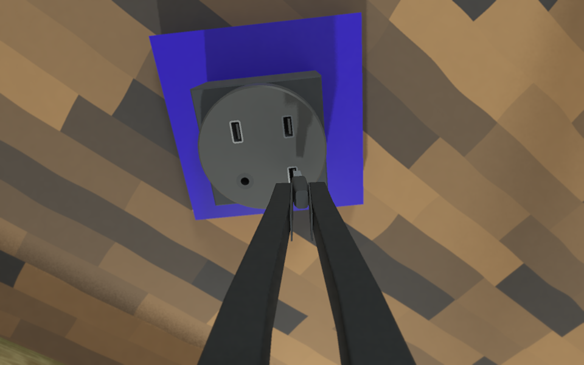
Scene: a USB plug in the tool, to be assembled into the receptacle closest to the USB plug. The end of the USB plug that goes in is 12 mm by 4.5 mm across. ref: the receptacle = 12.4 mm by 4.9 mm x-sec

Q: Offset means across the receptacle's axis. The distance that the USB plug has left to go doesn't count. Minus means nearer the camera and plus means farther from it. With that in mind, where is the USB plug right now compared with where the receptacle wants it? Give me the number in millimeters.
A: -1.9 mm
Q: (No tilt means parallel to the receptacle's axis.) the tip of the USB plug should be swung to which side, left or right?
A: right
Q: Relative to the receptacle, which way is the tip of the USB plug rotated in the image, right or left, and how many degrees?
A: Left, 4 degrees
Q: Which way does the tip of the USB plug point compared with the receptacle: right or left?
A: Left
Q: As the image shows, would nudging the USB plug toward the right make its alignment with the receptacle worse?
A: Yes
